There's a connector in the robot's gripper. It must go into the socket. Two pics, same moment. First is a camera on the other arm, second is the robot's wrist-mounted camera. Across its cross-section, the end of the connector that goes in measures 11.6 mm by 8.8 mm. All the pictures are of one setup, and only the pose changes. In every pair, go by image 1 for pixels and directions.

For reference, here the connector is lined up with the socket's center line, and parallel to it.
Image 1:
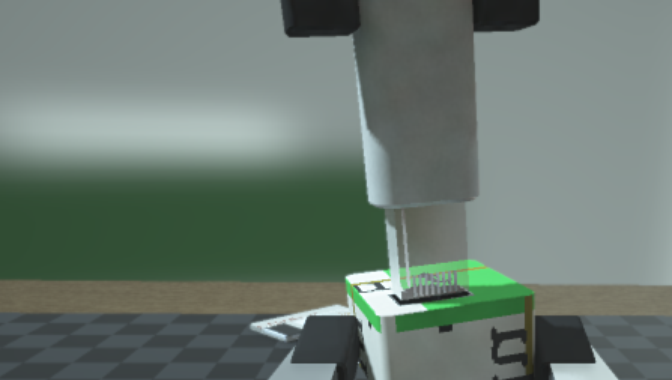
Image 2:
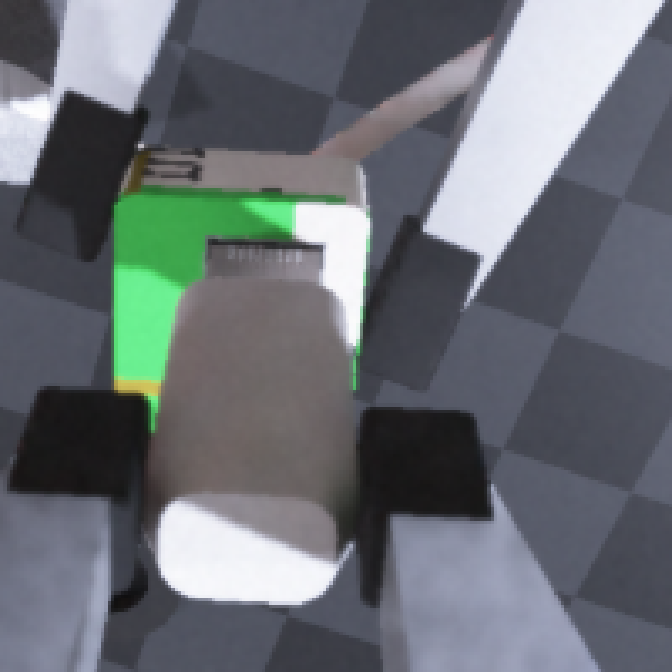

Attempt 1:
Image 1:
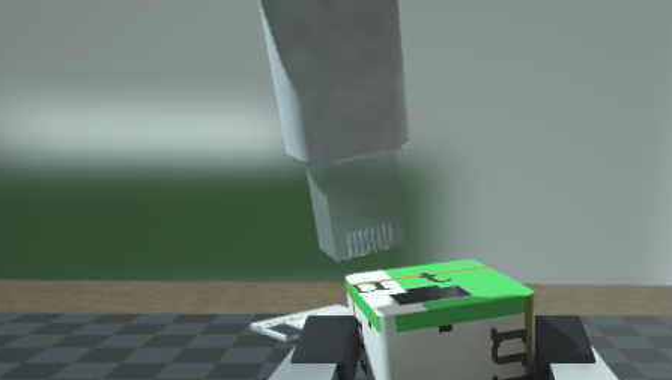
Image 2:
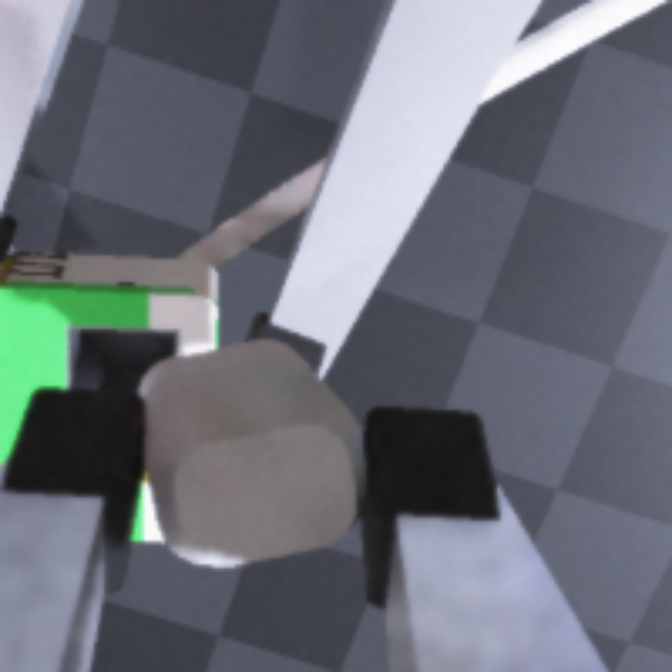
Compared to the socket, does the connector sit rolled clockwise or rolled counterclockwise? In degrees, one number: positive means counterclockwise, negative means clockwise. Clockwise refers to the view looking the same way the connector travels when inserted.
13.0

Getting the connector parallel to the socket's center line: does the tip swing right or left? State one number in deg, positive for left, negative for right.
1.1
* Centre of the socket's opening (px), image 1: [430, 295]

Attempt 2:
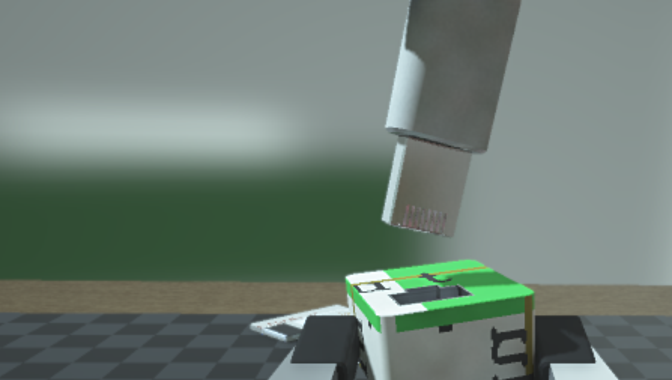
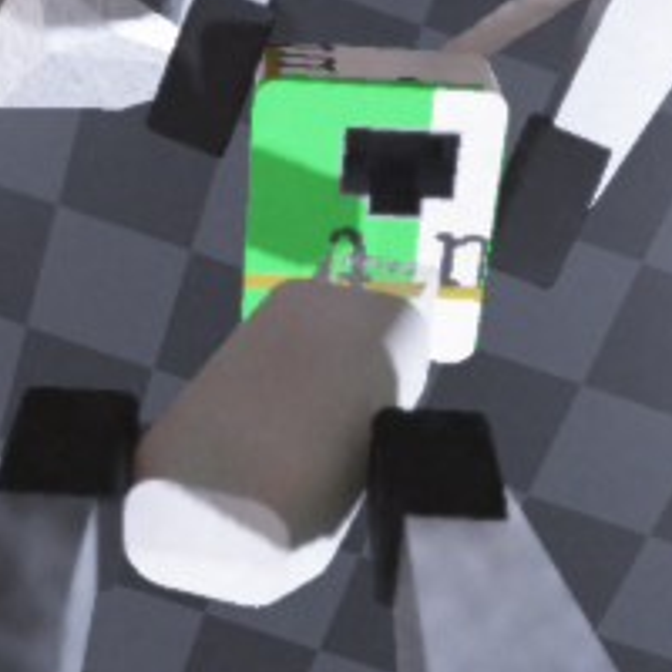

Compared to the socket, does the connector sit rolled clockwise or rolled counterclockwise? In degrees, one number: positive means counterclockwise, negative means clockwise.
0.0

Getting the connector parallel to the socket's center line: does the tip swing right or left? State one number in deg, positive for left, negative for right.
-16.3
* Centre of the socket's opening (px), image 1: [430, 295]
